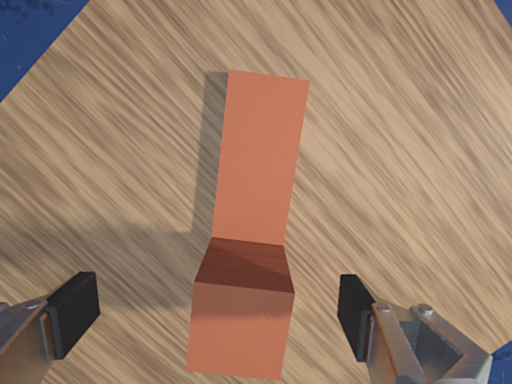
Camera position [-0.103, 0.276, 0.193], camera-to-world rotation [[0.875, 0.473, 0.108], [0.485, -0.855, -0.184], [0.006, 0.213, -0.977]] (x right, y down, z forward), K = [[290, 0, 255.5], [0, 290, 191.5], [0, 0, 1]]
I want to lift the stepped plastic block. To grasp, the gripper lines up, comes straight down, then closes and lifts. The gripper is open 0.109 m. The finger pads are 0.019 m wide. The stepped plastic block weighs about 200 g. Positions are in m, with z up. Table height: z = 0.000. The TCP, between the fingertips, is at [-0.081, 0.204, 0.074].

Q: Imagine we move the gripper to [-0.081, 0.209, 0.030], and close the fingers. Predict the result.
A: It's held firmly, and lifts cleanly.

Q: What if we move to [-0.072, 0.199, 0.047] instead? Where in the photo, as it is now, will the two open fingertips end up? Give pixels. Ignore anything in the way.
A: [136, 280] and [333, 282]

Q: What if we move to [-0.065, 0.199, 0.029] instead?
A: [157, 269] and [334, 271]

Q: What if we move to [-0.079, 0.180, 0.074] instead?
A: [82, 335] and [314, 337]

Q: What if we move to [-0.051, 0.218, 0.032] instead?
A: [191, 258] and [372, 260]

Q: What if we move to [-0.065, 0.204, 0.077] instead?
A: [128, 313] and [370, 315]

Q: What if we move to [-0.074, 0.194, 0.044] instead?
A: [131, 282] and [324, 284]
